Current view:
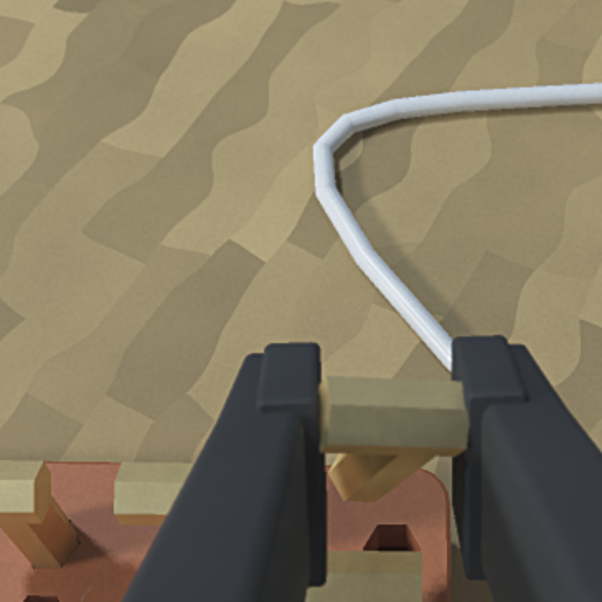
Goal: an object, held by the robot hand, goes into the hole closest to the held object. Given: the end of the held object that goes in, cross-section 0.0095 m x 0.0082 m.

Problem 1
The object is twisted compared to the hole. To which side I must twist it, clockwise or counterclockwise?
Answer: Clockwise

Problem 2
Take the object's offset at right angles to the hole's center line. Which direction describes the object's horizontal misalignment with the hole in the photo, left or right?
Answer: Left

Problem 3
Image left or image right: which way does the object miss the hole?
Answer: Image left

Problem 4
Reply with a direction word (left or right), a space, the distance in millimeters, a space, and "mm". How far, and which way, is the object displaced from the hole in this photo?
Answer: left 5 mm

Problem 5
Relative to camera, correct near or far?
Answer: Near

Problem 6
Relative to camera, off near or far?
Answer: Far

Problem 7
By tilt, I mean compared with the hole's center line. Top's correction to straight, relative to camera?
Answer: 12° away from the camera.

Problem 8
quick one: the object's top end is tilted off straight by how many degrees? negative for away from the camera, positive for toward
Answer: +12°

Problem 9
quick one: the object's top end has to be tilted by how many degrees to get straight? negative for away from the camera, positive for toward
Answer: -12°

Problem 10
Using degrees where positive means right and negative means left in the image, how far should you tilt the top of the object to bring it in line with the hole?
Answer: -14°

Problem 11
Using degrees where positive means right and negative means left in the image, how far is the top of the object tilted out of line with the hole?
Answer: 14°
